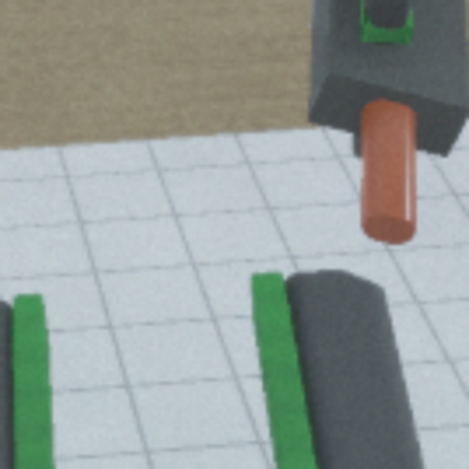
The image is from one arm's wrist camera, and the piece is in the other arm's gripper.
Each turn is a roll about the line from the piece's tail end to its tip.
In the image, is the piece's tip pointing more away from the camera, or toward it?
Toward
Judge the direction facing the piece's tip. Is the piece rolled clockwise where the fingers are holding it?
Yes
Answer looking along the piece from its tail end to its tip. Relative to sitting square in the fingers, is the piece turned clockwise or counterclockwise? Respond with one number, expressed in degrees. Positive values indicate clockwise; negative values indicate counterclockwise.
-15
